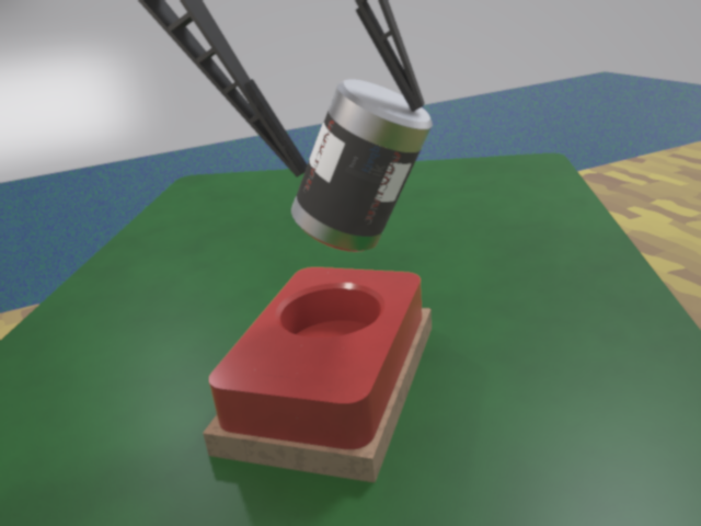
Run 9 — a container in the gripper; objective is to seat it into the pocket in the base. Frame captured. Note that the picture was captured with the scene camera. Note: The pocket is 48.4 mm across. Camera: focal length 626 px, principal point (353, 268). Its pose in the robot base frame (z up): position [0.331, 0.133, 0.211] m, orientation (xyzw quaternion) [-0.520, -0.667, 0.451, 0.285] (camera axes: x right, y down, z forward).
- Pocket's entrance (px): (330, 308)
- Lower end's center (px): (333, 227)
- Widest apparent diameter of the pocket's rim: 102 px
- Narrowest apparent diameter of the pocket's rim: 49 px
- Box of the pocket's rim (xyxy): [279, 284, 380, 335]
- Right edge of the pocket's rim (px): (380, 302)
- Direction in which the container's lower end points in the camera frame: [-0.36, 0.80, 0.47]
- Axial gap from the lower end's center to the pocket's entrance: 41.6 mm
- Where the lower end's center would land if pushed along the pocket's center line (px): (343, 309)

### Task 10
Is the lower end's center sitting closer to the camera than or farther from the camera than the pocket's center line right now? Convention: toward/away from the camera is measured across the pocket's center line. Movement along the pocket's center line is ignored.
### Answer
Closer

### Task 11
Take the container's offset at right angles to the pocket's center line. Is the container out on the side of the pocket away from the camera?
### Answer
No

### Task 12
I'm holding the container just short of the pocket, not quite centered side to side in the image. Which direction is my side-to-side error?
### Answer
Rightward.

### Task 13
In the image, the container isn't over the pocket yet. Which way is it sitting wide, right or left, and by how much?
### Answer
Right, 6.0 mm

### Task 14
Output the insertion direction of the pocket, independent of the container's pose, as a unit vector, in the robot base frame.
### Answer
[0.00, 0.00, -1.00]

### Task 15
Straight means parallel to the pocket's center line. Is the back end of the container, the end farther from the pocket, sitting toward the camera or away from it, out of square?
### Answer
Toward the camera

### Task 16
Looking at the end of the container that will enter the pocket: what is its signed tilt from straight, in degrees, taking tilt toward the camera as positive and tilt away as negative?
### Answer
-7°

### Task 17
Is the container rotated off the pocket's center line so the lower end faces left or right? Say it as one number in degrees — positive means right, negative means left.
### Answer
-26

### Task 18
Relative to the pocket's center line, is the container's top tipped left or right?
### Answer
Right

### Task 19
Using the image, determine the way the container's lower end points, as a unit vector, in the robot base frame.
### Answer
[0.06, -0.45, -0.89]
